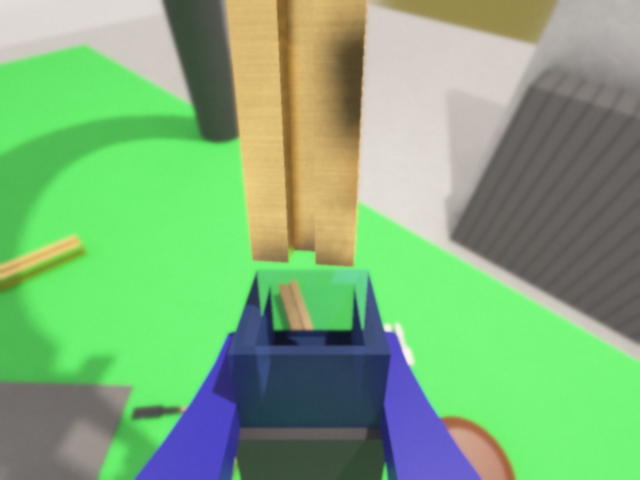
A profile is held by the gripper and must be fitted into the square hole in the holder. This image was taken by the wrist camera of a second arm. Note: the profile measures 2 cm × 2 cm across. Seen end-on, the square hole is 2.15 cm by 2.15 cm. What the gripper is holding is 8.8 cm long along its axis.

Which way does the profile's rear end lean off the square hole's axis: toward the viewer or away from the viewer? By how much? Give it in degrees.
2 deg away

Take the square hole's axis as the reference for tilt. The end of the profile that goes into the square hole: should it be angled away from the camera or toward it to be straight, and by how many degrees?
Away from the camera, 2°

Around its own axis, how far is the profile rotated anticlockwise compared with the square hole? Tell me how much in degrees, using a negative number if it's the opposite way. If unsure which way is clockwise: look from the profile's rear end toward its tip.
-8

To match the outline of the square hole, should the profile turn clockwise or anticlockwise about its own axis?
Anticlockwise

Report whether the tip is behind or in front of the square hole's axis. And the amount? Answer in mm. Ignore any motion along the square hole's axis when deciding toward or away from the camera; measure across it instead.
6.0 mm behind

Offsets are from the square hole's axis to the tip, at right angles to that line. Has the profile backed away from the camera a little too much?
Yes

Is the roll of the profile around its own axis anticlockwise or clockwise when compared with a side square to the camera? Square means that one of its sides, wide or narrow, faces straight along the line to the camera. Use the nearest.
Clockwise

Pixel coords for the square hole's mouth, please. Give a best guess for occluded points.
[311, 303]

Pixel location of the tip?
[310, 242]

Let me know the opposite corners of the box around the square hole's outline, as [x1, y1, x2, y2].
[253, 277, 365, 338]

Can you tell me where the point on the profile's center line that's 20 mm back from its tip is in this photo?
[308, 150]

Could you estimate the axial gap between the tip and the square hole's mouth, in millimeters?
12.1

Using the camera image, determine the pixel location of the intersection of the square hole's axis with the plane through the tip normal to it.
[310, 256]

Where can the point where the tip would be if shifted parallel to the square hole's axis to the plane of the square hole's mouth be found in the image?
[310, 287]

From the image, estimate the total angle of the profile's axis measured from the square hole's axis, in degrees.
2
